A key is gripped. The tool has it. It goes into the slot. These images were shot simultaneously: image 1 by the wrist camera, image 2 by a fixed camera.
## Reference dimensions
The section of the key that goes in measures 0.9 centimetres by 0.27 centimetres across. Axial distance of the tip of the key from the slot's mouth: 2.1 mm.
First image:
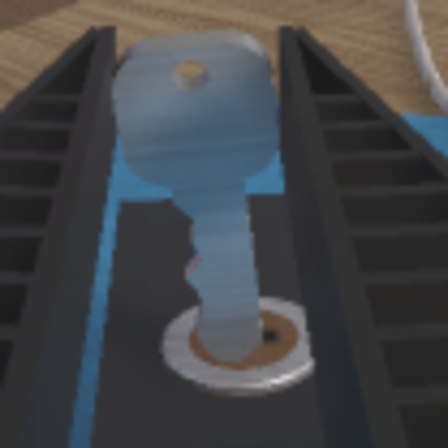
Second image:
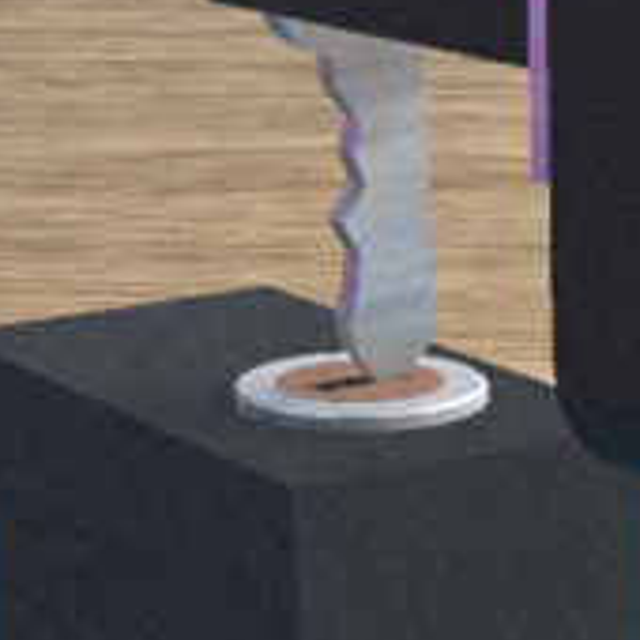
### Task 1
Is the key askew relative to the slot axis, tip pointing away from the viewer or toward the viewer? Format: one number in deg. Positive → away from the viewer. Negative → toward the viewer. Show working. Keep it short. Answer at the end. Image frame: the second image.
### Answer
If it were straight, the key would be seen about 76° from end-on
It's seen about 71° from end-on
Its top leans 76 - 71 = 5° toward the viewer, so its tip points away from the viewer
Answer: 5
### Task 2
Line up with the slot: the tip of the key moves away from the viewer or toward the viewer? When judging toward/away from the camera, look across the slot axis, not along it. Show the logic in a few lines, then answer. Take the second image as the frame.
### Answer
The second image: tip at (383, 376), slot at (359, 381)
The first image: tip at (230, 355), slot at (243, 338)
Let g be the gap along the axis, d the offset away from the second image's camera, and s the offset to the right in the second image
s ≈ 2.1 mm
In the second image it looks 0.4 mm out along the axis: 0.97 g + 0.25 d = 0.4
In the first image it looks -1.8 mm across the axis (right is positive): 0.52 d + 0.85 s = -1.8
Solving: g = 2.2 mm, d = -6.9 mm
Answer: away
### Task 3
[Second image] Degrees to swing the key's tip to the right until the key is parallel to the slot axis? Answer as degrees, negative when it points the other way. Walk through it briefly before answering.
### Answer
Tip at (383, 376)
20 mm back along its center line: (373, 151)
If it were straight, that would be at (376, 146)
The difference has a component of 3.4 px to the left
At about 11.88 px/mm, that's 3.4 / 11.88 = 0.3 mm
Its top leans asin(0.3 / 20) = 1° that way, so its tip points to the right
Answer: -1
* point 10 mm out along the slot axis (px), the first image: (240, 279)
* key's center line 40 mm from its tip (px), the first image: (195, 98)
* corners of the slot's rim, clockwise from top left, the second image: (303, 385), (395, 369), (415, 377), (322, 392)
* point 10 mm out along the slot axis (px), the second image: (355, 269)
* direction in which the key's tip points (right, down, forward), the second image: [0.07, 0.98, 0.20]
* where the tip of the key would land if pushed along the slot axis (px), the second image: (384, 400)
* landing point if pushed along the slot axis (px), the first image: (231, 368)
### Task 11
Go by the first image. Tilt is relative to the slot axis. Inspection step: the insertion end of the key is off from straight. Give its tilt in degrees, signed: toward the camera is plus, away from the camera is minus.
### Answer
-4°
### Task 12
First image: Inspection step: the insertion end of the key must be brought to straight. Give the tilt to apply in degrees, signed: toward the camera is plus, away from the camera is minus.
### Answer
4°
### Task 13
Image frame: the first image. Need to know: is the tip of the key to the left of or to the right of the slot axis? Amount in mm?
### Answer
left, 1.8 mm
